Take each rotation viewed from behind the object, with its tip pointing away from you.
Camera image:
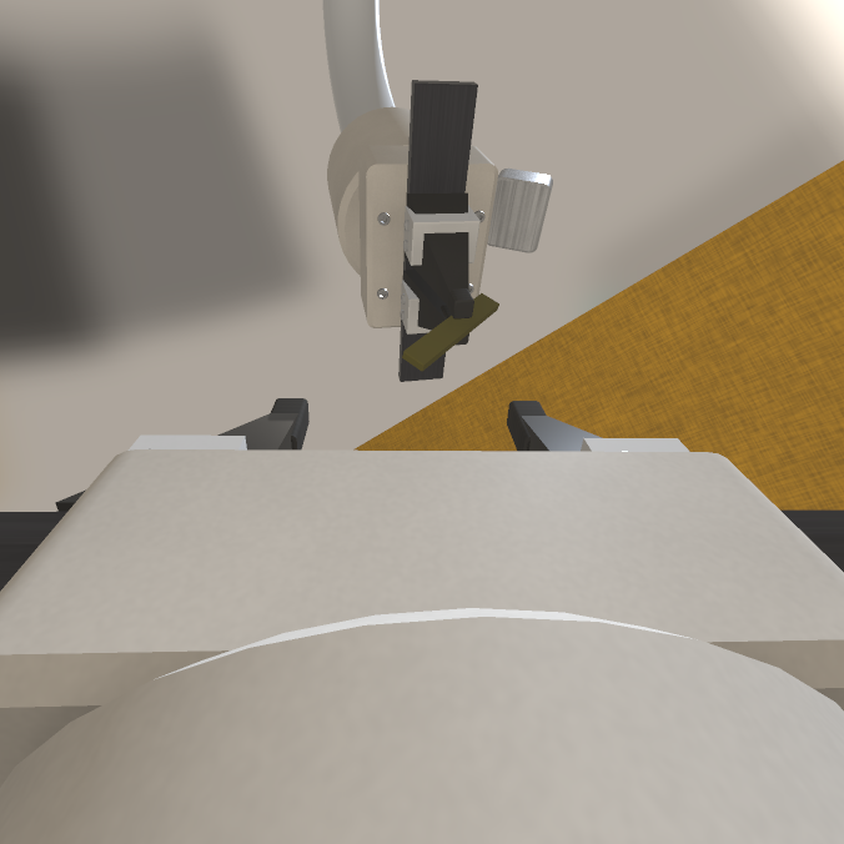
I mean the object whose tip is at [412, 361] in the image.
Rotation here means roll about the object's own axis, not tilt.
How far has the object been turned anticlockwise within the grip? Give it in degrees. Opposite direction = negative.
11
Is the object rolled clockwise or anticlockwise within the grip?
anticlockwise
